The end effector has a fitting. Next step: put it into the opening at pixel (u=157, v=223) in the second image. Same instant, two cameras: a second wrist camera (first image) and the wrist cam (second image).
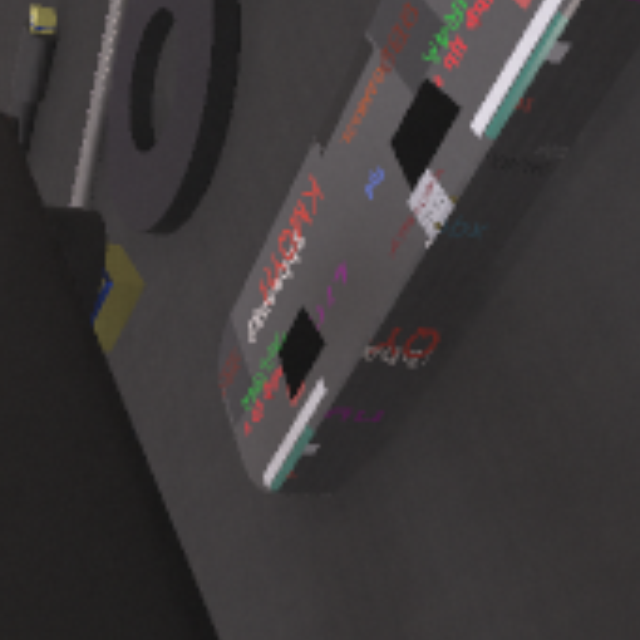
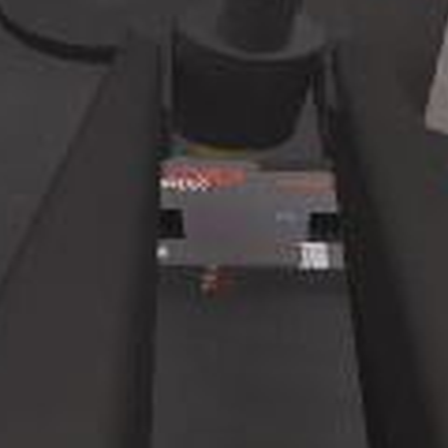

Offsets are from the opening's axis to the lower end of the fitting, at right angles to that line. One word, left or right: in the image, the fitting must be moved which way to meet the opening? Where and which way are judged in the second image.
left
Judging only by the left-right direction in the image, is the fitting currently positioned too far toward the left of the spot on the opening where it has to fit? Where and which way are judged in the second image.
No
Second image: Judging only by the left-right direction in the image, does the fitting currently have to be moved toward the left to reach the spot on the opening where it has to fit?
Yes
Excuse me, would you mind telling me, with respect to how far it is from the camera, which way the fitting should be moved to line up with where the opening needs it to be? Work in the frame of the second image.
Farther from the camera
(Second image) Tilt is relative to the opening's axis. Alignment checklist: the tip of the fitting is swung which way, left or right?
left
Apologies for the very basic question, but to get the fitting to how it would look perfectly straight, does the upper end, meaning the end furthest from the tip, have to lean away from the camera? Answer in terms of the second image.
Yes
